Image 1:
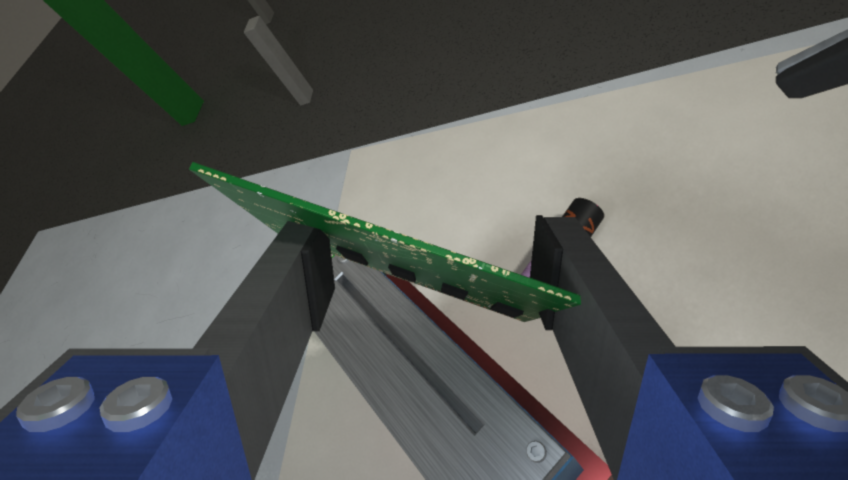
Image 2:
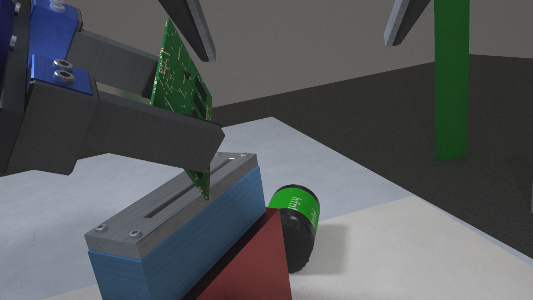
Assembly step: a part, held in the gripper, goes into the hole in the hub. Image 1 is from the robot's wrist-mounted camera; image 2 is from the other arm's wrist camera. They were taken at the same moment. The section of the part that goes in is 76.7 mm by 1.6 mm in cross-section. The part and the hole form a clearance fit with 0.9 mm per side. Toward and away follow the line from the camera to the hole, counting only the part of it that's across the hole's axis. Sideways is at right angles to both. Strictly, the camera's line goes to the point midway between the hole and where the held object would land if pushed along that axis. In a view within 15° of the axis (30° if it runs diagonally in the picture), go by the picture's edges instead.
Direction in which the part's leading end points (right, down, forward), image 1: [0.02, 0.23, 0.97]
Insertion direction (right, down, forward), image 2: [0.14, 0.94, 0.32]
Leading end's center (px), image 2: (209, 143)
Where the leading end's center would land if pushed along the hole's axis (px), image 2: (217, 185)
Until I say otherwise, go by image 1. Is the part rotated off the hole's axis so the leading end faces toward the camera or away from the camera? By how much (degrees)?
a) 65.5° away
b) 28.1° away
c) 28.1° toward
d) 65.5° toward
b
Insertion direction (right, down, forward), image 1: [0.36, 0.51, 0.78]
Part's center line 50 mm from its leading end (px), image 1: (381, 235)
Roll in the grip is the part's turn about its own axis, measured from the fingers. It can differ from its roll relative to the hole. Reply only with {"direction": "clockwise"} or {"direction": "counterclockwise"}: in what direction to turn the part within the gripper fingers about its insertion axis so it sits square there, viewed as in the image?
{"direction": "counterclockwise"}
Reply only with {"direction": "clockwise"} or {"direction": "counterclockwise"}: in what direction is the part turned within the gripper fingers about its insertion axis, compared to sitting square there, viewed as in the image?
{"direction": "clockwise"}
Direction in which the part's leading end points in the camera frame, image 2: [0.31, 0.67, 0.68]
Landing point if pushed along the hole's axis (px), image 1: (429, 307)
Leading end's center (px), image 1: (400, 275)
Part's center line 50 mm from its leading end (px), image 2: (163, 66)
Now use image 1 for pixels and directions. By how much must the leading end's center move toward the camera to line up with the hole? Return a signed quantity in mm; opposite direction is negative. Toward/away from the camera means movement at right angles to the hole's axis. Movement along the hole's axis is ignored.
-0.6
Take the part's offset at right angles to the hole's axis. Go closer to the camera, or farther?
Farther.
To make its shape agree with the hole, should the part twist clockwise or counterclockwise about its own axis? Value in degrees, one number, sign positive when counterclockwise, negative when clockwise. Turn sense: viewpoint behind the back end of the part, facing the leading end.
-24.9
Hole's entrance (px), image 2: (195, 183)
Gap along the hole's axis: 24.3 mm
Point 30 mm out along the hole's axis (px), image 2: (184, 132)
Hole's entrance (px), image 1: (397, 340)
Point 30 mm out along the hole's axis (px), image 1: (353, 304)
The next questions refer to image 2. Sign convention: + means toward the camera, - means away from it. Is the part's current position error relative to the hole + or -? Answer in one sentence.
The error is +.
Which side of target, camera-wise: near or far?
Near.
